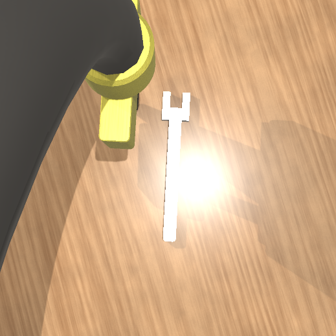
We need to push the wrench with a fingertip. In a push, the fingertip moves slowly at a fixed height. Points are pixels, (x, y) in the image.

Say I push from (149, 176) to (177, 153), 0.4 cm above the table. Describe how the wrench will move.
It slides along with almost no turn.
